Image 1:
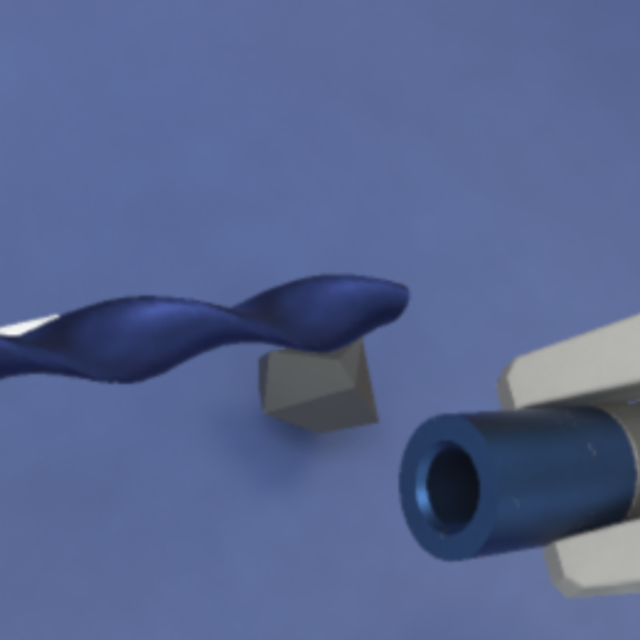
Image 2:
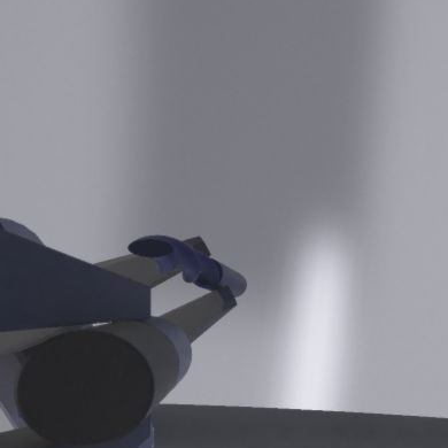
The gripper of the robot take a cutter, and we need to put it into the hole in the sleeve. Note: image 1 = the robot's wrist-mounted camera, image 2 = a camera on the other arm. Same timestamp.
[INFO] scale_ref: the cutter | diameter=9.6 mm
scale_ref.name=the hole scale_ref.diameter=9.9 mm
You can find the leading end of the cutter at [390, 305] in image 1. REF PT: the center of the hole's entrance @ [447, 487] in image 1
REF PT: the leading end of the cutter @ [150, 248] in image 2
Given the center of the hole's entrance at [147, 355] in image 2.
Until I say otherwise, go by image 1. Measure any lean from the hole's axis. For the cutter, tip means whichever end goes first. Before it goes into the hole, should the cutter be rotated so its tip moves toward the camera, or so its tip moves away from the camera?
It should be rotated so its tip moves away from the camera.
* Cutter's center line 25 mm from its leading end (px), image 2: [180, 261]
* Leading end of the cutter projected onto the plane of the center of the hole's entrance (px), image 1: [395, 305]
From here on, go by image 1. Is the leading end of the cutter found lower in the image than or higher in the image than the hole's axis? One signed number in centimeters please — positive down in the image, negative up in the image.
-2.3
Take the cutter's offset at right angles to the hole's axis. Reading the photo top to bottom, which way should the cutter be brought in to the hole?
Toward the bottom
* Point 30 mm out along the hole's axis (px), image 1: [232, 512]
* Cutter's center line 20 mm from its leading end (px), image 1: [245, 324]
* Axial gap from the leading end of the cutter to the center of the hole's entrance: 0.1 cm
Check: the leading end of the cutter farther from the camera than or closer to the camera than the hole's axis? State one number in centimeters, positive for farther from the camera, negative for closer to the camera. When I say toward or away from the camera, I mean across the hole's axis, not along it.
0.9
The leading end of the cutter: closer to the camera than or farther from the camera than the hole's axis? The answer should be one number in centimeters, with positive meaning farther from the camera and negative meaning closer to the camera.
0.9
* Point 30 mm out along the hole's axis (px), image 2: [165, 345]
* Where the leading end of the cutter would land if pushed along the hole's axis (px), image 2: [150, 248]
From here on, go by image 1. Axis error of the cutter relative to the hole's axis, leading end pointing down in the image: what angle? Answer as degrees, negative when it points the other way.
-6.9
